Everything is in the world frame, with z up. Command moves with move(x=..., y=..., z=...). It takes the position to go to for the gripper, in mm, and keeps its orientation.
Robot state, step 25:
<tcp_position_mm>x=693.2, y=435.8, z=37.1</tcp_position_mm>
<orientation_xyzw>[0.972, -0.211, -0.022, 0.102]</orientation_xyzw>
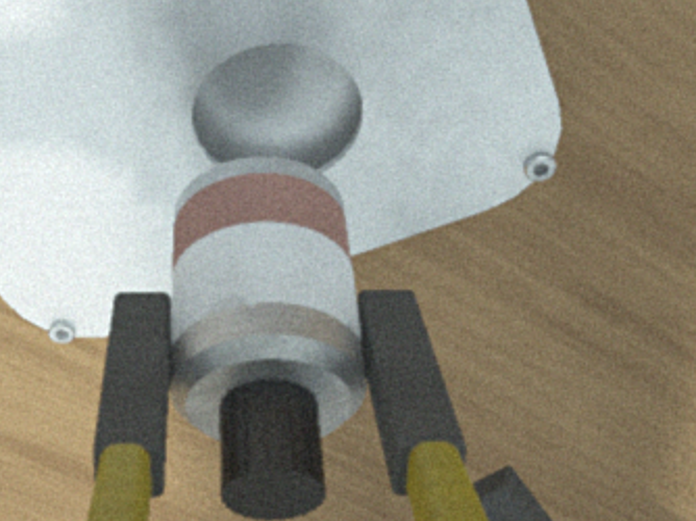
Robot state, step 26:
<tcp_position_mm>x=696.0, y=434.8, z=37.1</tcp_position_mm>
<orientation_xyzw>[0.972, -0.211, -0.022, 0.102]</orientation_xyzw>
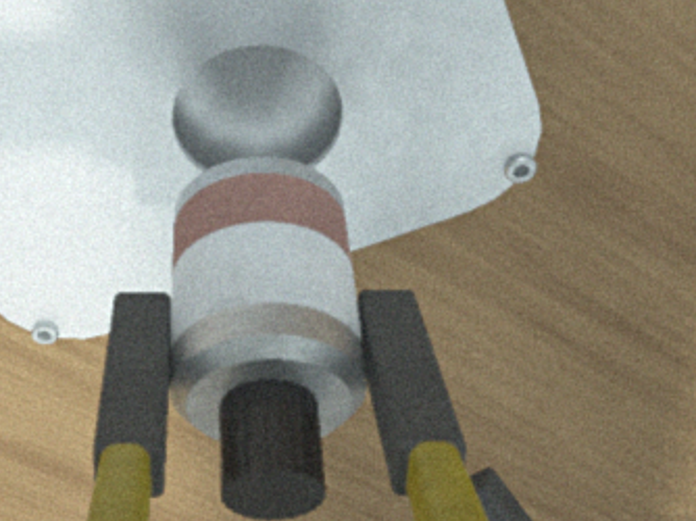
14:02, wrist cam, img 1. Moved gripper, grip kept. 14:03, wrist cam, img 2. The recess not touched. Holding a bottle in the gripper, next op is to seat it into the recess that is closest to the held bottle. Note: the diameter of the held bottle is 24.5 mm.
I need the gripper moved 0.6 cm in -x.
move(x=690.0, y=434.8, z=37.1)
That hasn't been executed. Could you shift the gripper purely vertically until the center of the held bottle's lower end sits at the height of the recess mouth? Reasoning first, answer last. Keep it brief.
Now at x=696.0, y=434.8, z=37.1
Move by x=0.0, y=0.0, z=-11.8
x: 696.0 + 0.0 = 696.0
y: 434.8 + 0.0 = 434.8
z: 37.1 - 11.8 = 25.3
Final answer: move(x=696.0, y=434.8, z=25.3)
